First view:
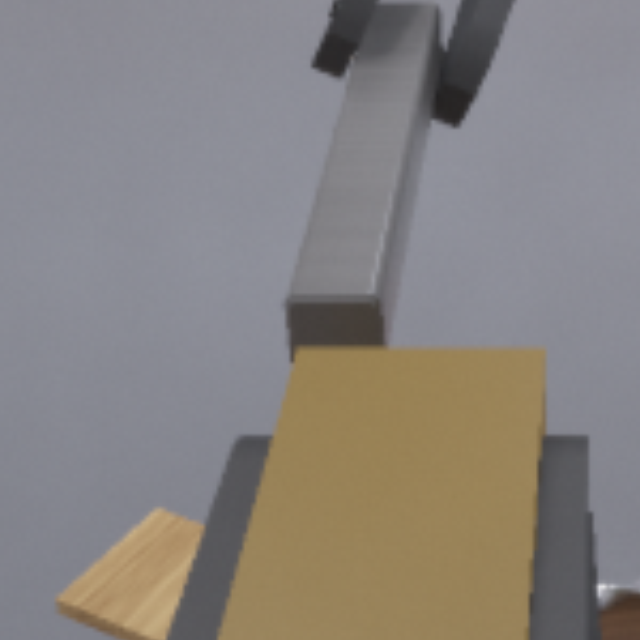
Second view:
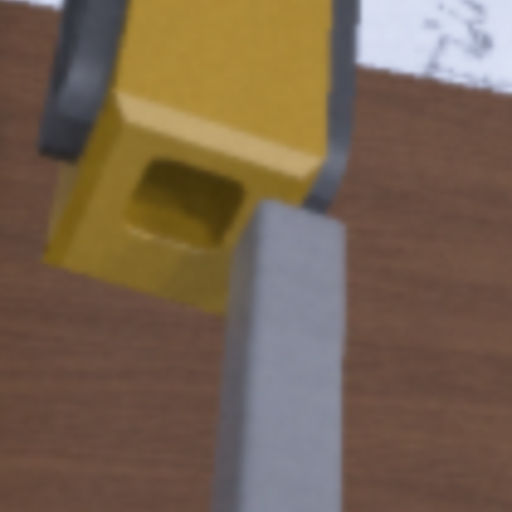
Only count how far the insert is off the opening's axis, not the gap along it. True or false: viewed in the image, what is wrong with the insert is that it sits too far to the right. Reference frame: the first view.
False

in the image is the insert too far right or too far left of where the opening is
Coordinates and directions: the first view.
too far left

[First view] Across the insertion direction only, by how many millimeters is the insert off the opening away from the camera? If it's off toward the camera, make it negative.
-4 mm

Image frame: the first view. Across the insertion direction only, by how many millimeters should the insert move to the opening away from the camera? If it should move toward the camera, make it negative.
+4 mm

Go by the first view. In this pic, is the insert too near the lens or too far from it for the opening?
Too near
